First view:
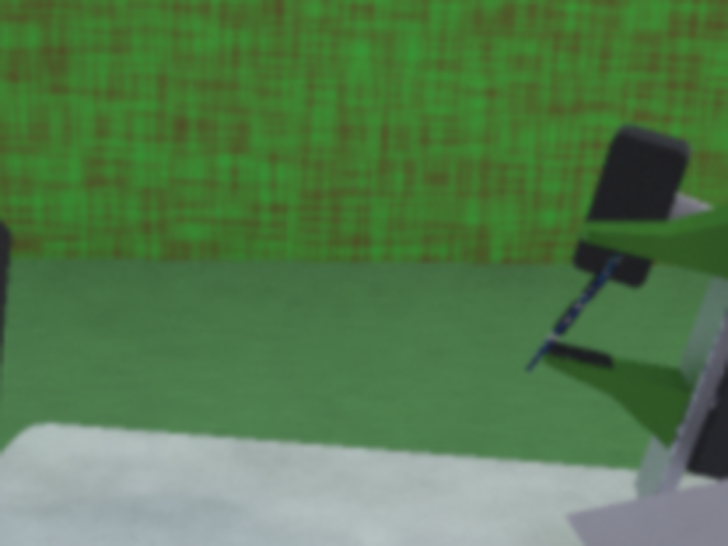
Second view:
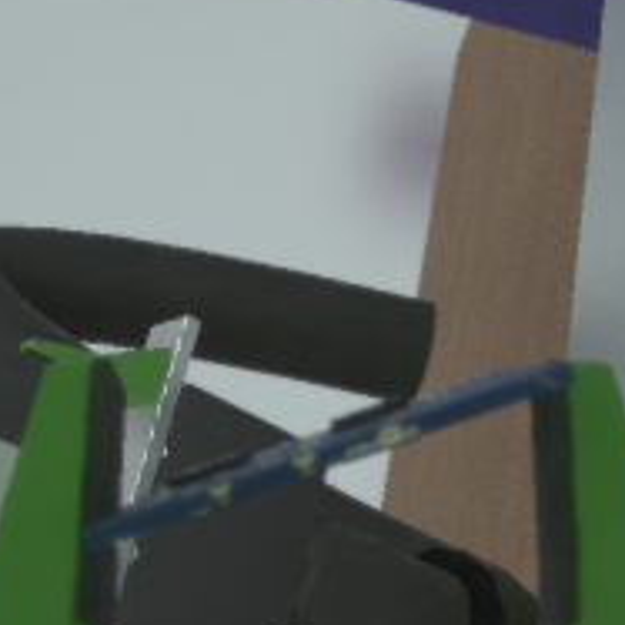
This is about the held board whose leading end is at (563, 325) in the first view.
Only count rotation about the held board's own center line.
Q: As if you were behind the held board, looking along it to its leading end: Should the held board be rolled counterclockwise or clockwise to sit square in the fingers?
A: clockwise
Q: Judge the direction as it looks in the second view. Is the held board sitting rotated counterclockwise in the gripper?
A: yes
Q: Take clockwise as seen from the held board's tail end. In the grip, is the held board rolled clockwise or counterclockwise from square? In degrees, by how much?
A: 19° counterclockwise
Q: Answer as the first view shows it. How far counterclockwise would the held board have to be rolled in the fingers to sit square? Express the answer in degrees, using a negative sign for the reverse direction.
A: 19
